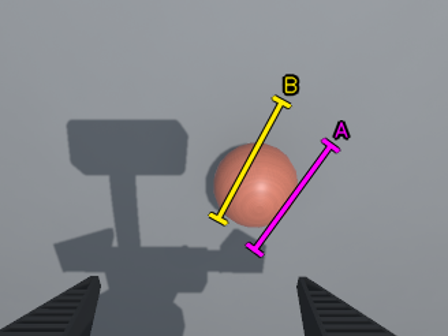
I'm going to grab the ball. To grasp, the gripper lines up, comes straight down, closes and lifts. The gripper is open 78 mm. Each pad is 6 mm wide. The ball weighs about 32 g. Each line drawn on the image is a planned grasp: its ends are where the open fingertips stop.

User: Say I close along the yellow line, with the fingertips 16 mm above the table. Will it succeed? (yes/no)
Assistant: yes
